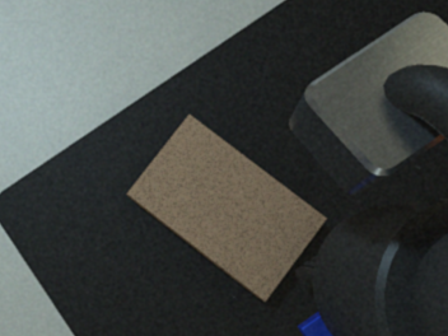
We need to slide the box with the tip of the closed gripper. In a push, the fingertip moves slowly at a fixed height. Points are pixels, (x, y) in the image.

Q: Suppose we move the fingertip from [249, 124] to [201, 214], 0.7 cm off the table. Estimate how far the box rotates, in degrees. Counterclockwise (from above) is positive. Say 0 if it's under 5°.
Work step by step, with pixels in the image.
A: In the image, it goes mostly down.
The center of mass is at [223, 206].
The push's line passes left of the center of mass.
Pushing down, left of the center of mass, turns it counterclockwise.
Answer: 32
